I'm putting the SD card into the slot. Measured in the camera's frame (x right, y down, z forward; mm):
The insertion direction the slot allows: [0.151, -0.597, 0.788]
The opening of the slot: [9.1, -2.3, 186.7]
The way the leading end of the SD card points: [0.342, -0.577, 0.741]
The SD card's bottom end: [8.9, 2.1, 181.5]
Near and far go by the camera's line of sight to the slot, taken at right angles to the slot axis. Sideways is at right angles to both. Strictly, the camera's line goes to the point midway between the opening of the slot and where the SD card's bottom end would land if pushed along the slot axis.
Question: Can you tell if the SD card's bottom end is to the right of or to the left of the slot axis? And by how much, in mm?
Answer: 0.8 mm right

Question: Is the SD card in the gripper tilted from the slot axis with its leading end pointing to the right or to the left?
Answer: Right

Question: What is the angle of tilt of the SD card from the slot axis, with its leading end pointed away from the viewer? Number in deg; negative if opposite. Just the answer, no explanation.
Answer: -2
